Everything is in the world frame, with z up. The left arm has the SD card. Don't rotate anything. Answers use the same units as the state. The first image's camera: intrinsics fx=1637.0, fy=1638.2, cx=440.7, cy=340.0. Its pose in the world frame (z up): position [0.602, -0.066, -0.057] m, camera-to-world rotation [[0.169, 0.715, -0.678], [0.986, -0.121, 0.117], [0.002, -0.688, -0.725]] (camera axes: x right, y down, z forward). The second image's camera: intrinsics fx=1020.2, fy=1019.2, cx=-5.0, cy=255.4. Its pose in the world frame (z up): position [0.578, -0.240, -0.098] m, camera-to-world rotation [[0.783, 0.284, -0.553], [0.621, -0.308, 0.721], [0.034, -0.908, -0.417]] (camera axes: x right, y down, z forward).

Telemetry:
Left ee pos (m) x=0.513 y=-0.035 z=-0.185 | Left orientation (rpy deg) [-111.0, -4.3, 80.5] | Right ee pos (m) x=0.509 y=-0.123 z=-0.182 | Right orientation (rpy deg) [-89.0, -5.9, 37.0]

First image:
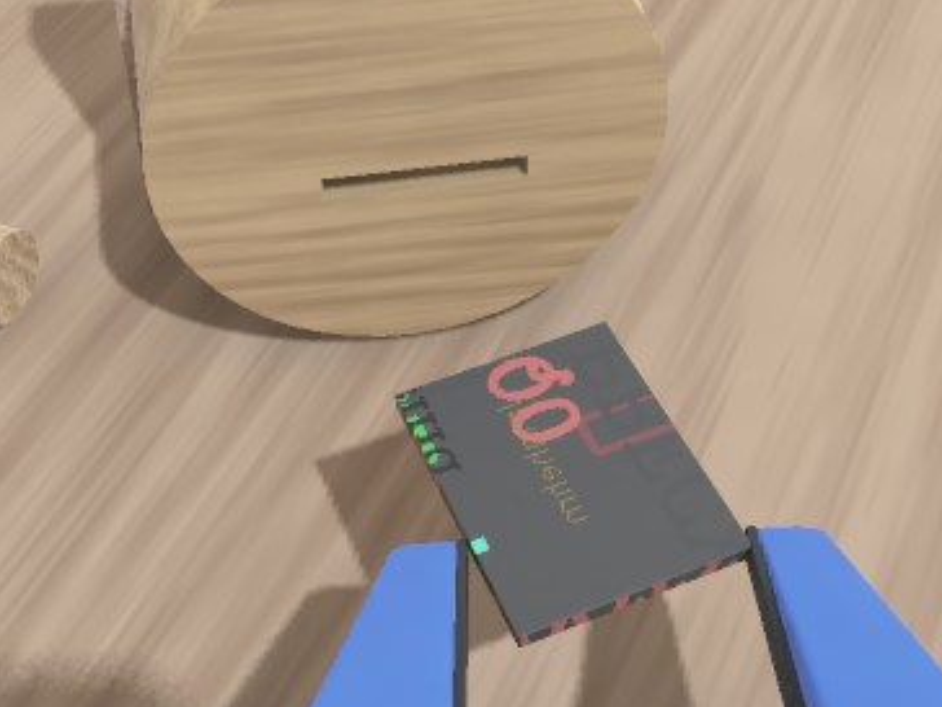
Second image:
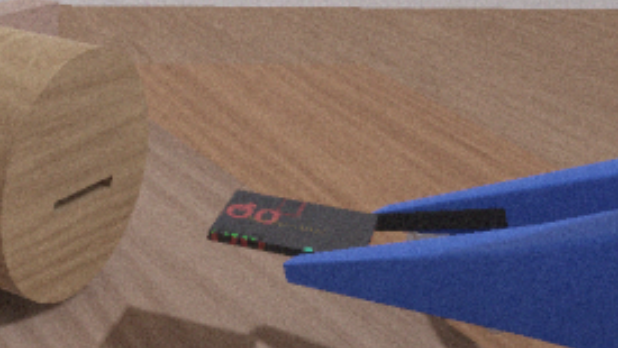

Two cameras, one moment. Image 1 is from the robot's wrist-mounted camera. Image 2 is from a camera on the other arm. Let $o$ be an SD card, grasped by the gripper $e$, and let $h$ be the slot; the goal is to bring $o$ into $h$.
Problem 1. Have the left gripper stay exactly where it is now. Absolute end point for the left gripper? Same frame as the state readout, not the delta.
x=0.513 y=-0.035 z=-0.185
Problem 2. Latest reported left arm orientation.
[-111.0, -4.3, 80.5]
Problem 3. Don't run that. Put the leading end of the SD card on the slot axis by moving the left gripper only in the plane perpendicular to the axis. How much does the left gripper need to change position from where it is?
x=0.000 y=-0.002 z=-0.004
